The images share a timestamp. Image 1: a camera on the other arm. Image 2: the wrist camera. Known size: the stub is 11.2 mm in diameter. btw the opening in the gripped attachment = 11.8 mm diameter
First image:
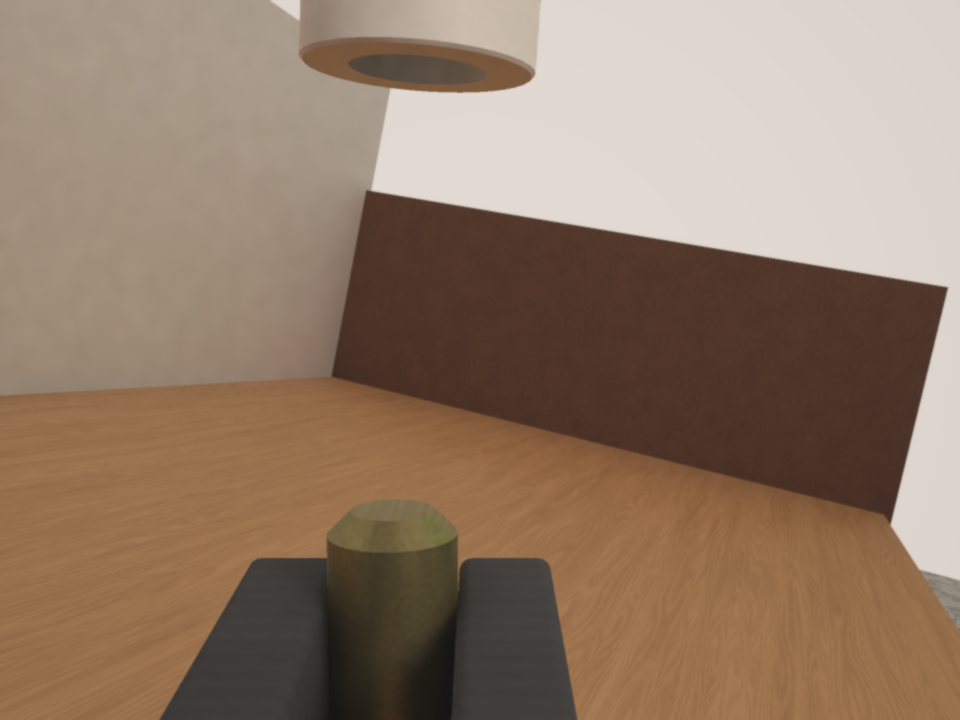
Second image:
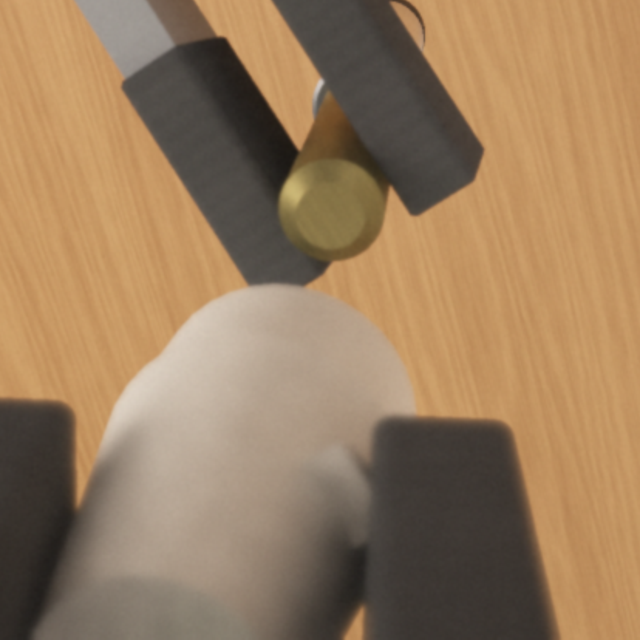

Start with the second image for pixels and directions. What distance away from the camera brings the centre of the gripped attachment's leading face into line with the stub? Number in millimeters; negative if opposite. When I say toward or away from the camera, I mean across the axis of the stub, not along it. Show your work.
The second image: leading end at x=285, y=408, stub at x=330, y=216
The first image: leading end at x=418, y=70, stub at x=392, y=509
Let g be the gap along the axis, d the offset away from the second image's camera, and s the offset to the right in the second image
s ≈ 1.0 mm
In the second image it looks 14.9 mm out along the axis: 0.31 g + 0.95 d - 0.01 s = 14.9
In the first image it looks 36.9 mm out along the axis: 0.97 g + 0.14 d + 0.21 s = 36.9
Solving: g = 37.3 mm, d = 3.5 mm
Answer: -3.5
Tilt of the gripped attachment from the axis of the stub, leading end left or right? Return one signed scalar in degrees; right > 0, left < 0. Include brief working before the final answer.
Leading end at x=285, y=408
20 mm back along its center line: x=220, y=549
If it were straight, that would be at x=245, y=550
The difference has a component of 23.9 px left
At about 16.28 px/mm, that's 23.9 / 16.28 = 1.5 mm
Its back end leans asin(1.5 / 20) = 4° that way, so its leading end points right
Answer: 4
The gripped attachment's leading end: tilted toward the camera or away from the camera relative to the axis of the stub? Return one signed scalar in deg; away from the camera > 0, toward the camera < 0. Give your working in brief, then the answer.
If it were straight, the gripped attachment would be seen about 26° from end-on
It's seen about 28° from end-on
Its back end leans 28 - 26 = 2° away from the camera, so its leading end points toward the camera
Answer: -2
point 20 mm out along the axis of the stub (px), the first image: x=390, y=274
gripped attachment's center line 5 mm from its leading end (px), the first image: x=421, y=9
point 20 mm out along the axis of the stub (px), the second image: x=309, y=282
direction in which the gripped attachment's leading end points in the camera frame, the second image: [0.16, -0.20, 0.97]
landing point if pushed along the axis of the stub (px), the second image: x=329, y=251
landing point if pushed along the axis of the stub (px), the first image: x=420, y=500
